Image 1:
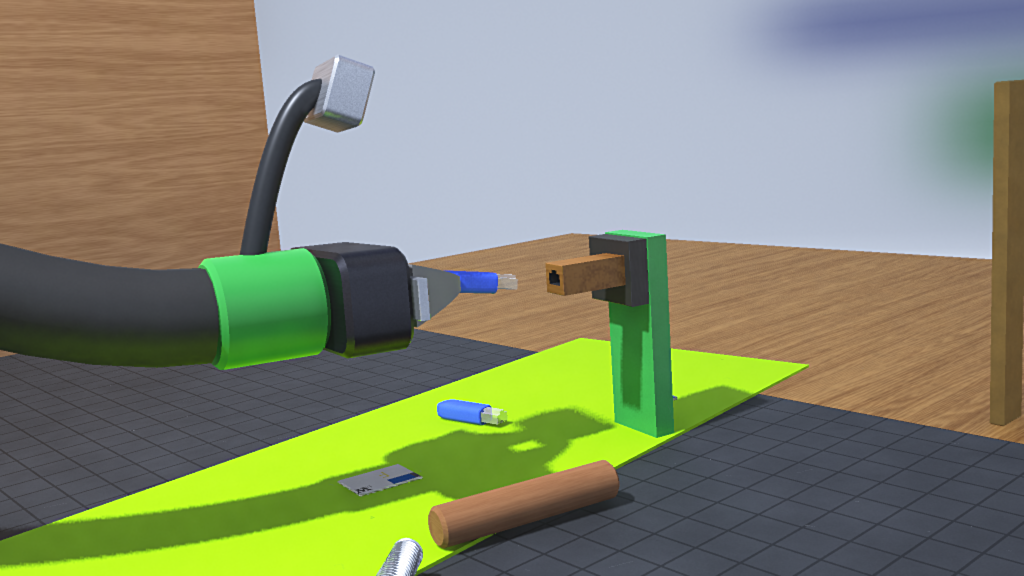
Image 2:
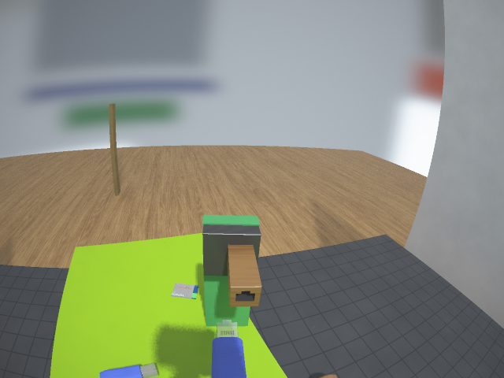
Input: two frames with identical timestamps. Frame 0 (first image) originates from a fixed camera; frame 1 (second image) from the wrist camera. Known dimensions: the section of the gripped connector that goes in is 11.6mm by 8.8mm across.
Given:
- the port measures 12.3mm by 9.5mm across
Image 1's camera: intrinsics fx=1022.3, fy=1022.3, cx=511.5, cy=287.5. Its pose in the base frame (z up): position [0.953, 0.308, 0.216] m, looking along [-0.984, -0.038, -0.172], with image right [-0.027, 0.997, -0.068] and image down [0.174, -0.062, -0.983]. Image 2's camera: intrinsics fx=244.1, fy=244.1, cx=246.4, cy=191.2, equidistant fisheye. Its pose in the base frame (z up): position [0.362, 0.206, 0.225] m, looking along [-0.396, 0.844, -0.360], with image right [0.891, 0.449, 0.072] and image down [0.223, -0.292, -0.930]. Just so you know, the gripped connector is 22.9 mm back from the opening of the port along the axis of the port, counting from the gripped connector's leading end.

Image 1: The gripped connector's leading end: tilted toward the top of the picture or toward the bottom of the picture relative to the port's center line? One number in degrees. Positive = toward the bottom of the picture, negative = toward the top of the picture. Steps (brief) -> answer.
Leading end at (513, 283)
30 mm back along its center line: (470, 282)
If it were straight, that would be at (471, 290)
The difference has a component of 8.4 px toward the top of the picture
At about 1.63 px/mm, that's 8.4 / 1.63 = 5.2 mm
Its tail end leans asin(5.2 / 30) = 10° that way, so its leading end points toward the bottom of the picture
Final answer: 10

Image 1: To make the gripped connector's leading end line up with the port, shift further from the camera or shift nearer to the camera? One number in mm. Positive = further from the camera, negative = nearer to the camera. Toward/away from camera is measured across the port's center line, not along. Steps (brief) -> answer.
Image 1: leading end at (513, 283), port at (554, 279)
Image 2: leading end at (227, 326), port at (245, 297)
Let g be the gap along the axis, d the offset away from image 1's camera, and s the offset downward in image 1
s ≈ -1.6 mm
In image 1 it looks 26.0 mm out along the axis: 0.85 g + 0.53 d = 26.0
In image 2 it looks -12.5 mm across the axis (right is positive): -1.0 d + 0.04 s = -12.5
Solving: g = 22.8 mm, d = 12.4 mm
Final answer: -12.4

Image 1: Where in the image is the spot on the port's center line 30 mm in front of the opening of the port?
(513, 286)

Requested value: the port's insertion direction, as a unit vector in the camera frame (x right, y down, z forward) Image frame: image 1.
[0.86, -0.15, 0.49]

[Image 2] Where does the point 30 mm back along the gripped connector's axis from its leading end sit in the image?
(228, 365)

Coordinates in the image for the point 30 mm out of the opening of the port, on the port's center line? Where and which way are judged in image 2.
(250, 334)

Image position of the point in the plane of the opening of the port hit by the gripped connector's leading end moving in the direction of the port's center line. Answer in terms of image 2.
(225, 298)

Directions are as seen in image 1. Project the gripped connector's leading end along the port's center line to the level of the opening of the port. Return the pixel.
(543, 278)

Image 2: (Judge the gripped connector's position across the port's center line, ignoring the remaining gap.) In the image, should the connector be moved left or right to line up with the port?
Right

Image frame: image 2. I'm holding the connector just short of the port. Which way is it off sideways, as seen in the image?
Left.
